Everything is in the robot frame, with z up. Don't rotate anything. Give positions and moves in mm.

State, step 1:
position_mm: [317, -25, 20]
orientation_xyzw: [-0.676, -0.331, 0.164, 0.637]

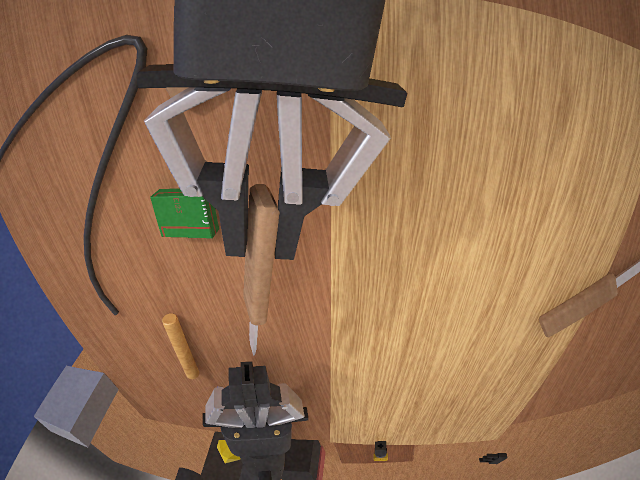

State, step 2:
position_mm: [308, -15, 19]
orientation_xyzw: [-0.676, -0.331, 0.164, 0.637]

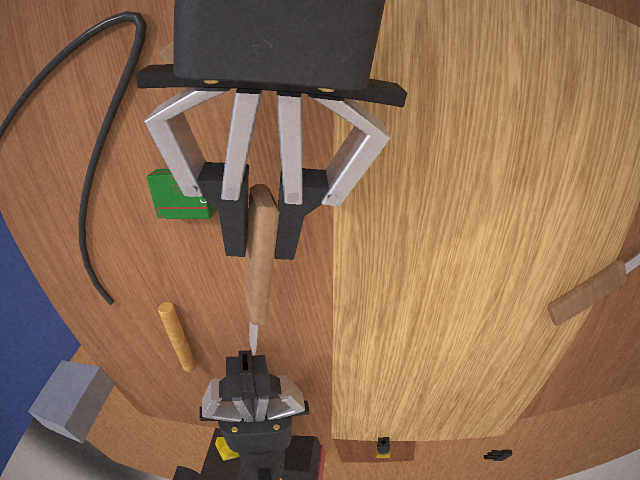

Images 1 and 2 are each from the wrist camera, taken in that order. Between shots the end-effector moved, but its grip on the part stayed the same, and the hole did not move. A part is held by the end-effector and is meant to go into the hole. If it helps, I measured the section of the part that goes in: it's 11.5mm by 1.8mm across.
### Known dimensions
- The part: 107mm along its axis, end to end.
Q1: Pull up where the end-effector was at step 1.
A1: [317, -25, 20]
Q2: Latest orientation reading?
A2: [-0.676, -0.331, 0.164, 0.637]
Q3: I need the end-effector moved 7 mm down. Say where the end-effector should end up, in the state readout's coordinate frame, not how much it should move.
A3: [308, -15, 12]
